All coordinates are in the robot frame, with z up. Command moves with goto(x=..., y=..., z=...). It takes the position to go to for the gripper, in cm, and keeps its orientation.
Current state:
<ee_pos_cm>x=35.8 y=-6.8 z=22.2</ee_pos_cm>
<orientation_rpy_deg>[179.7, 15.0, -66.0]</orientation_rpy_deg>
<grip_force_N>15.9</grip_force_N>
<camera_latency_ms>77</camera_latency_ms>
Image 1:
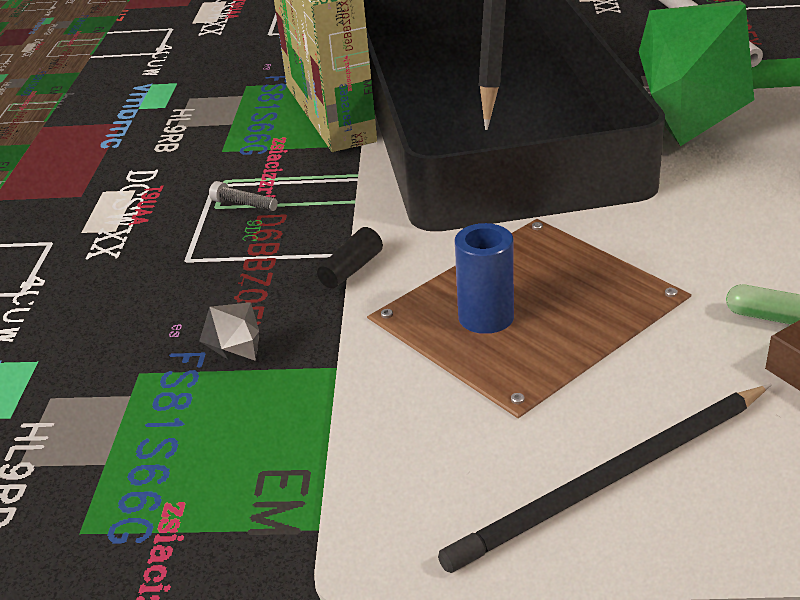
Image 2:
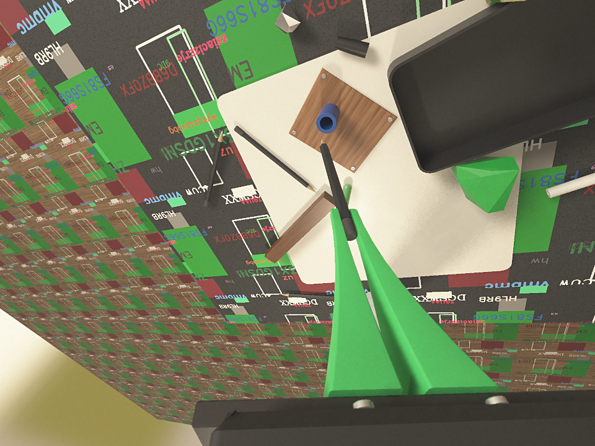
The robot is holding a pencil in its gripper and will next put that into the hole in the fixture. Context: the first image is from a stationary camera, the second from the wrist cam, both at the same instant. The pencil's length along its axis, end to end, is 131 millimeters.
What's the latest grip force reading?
15.9 N

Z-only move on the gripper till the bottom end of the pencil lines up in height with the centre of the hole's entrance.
goto(x=35.8, y=-6.8, z=18.0)

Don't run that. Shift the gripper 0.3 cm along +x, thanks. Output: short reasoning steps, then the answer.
Now at x=35.8 y=-6.8 z=22.2
Move by x=0.3 y=0.0 z=0.0
x: 35.8 + 0.3 = 36.1
y: -6.8 + 0.0 = -6.8
z: 22.2 + 0.0 = 22.2
So: goto(x=36.1, y=-6.8, z=22.2)
